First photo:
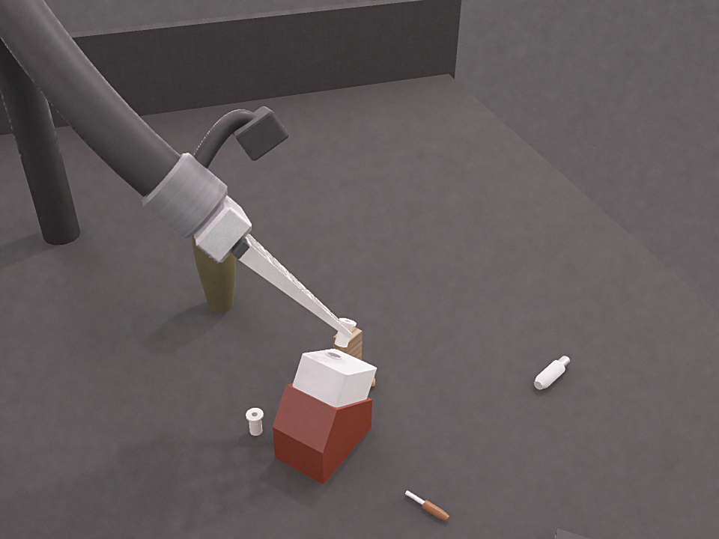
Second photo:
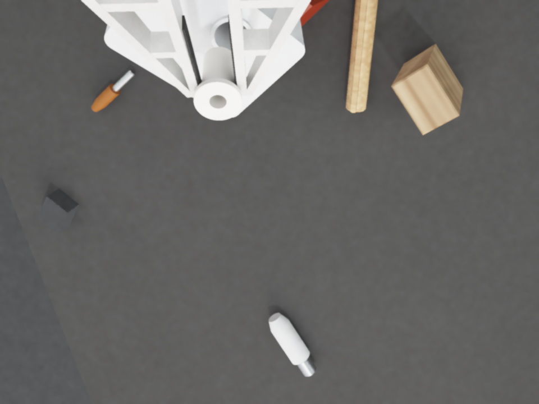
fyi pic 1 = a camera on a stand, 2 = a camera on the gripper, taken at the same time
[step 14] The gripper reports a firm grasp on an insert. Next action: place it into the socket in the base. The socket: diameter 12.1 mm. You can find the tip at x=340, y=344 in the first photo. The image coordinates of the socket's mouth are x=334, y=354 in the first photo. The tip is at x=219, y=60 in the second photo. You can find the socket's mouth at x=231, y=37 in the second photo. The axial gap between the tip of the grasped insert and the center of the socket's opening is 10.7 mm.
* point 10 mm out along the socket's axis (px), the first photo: x=337, y=343
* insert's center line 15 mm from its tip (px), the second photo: x=218, y=89
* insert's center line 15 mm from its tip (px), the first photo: x=345, y=327
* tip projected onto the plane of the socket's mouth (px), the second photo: x=219, y=41
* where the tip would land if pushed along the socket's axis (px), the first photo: x=336, y=356

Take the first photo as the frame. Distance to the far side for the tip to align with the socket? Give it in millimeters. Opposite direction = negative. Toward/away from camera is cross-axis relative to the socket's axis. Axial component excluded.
3.6

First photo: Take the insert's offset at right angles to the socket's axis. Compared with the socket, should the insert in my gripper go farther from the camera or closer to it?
It should go farther from the camera.

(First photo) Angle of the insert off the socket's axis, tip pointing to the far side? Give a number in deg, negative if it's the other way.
1
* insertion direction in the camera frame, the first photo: [-0.31, 0.94, 0.13]
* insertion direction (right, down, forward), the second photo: [-0.05, -0.80, 0.60]
